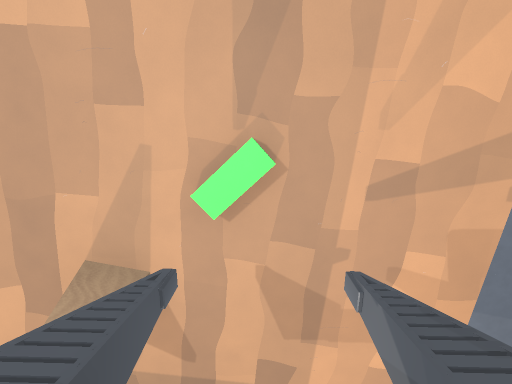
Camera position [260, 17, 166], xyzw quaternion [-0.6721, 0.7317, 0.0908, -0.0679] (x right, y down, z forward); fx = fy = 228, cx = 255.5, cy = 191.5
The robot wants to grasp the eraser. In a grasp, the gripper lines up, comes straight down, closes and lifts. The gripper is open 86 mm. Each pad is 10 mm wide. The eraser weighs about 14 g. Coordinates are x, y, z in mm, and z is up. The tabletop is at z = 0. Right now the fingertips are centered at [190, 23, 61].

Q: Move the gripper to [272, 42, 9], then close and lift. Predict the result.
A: The fingers miss it, and close on air.
